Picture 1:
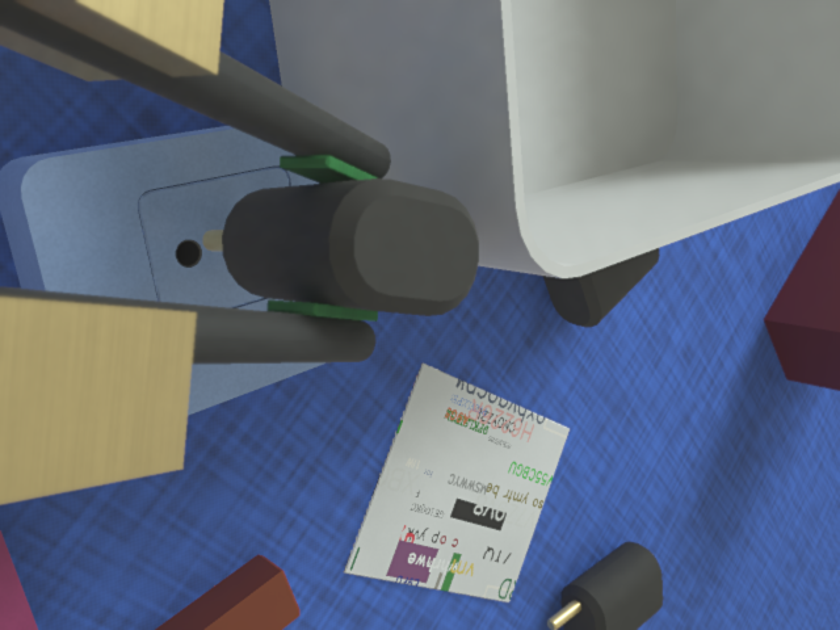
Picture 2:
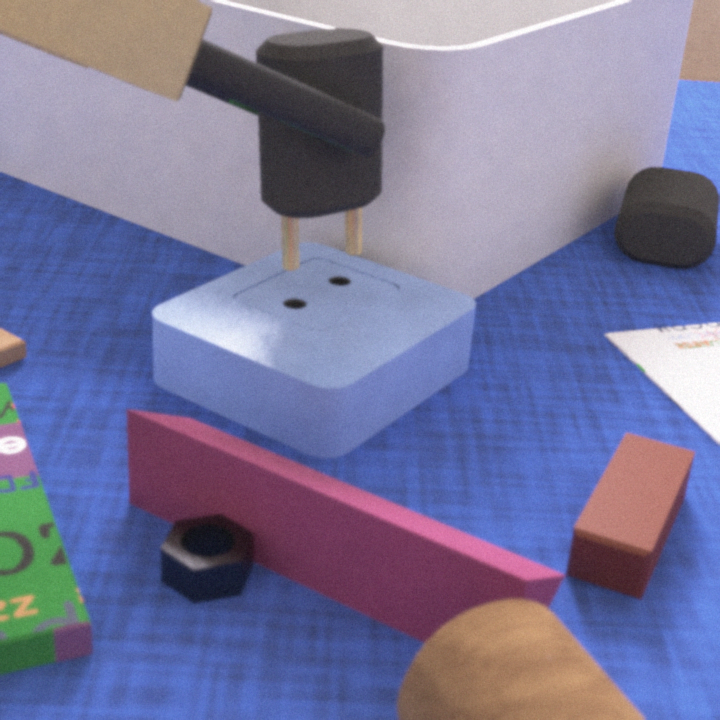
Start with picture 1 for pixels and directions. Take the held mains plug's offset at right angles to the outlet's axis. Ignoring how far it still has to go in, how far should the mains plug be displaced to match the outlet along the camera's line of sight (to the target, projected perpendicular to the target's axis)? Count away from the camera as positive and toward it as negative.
-1 mm

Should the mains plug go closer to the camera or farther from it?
Closer

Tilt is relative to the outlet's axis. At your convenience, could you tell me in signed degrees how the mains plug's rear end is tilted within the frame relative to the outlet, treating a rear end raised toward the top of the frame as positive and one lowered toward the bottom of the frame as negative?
+4°

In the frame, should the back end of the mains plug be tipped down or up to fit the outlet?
down

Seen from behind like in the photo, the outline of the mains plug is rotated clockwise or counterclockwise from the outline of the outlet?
clockwise

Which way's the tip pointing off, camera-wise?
Away from the camera.

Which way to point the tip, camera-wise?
Toward the camera.

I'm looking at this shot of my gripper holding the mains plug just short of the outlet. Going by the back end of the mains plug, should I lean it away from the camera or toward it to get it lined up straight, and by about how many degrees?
Away from the camera, 2°
